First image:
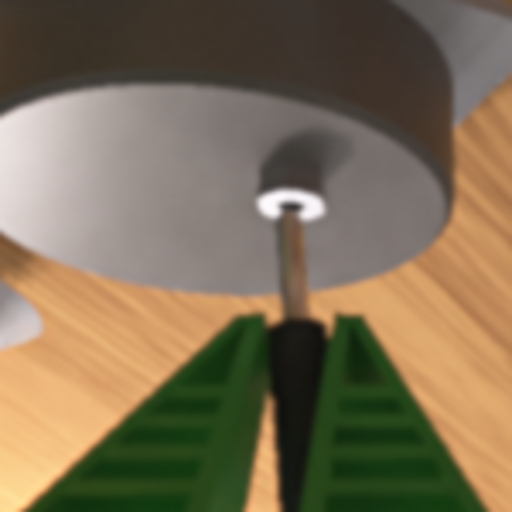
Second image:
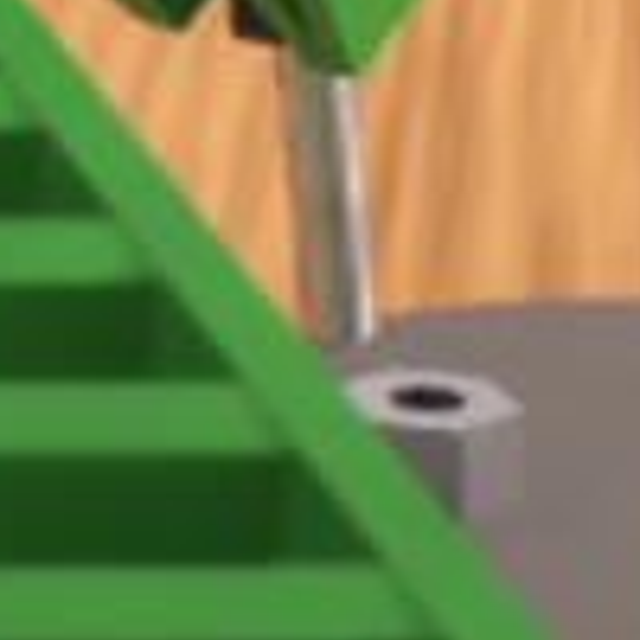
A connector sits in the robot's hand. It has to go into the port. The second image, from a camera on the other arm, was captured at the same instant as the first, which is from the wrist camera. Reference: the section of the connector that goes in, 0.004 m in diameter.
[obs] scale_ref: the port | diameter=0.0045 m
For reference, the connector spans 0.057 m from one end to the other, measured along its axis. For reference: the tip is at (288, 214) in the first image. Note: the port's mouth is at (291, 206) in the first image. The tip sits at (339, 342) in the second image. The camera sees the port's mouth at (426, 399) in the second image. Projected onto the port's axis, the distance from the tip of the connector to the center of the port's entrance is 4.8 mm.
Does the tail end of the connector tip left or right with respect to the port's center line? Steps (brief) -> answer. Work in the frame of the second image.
Tip at (339, 342)
10 mm back along its center line: (320, 167)
If it were straight, that would be at (339, 170)
The difference has a component of 18.9 px left
At about 17.97 px/mm, that's 18.9 / 17.97 = 1.1 mm
Its tail end leans asin(1.1 / 10) = 6° that way, so its tip points right
Answer: left

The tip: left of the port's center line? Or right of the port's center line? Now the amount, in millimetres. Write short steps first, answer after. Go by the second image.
Tip at (339, 342), port at (426, 399)
Gap along the axis ≈ 4.8 mm
Pushed straight in, it lands at (339, 424)
Its miss has a component of 87.6 px left
Scale that way ≈ 17.82 px/mm
Offset = 87.6 / 17.82 = 4.9 mm
Answer: left, 4.9 mm

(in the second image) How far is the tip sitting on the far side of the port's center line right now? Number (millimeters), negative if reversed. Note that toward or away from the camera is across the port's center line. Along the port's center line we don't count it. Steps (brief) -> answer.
The second image: tip at (339, 342), port at (426, 399)
The first image: tip at (288, 214), port at (291, 206)
Let g be the gap along the axis, d the offset away from the second image's camera, and s the offset to the right in the second image
s ≈ -4.9 mm
In the second image it looks 2.9 mm out along the axis: 0.94 g + 0.33 d = 2.9
In the first image it looks -0.4 mm across the axis (right is positive): 0.75 d - 0.66 s = -0.4
Solving: g = 4.8 mm, d = -4.8 mm
Answer: -4.8
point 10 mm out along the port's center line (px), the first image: (288, 266)
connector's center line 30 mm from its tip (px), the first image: (303, 410)
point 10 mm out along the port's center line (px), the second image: (427, 231)
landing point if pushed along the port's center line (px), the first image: (289, 185)
